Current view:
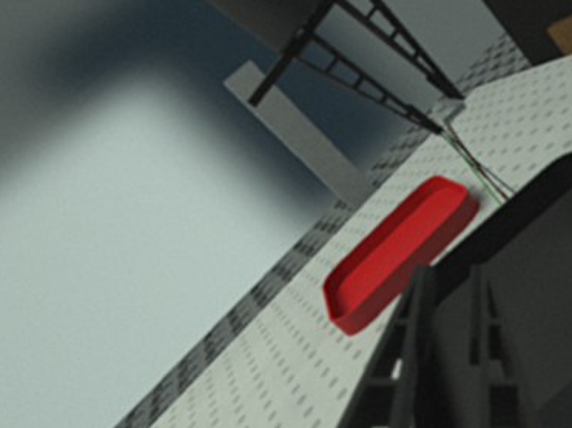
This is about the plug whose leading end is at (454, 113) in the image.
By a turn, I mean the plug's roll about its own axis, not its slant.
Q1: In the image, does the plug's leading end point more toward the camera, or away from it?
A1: Toward

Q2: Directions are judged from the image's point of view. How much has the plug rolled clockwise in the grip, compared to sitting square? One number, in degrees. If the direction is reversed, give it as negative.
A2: 11
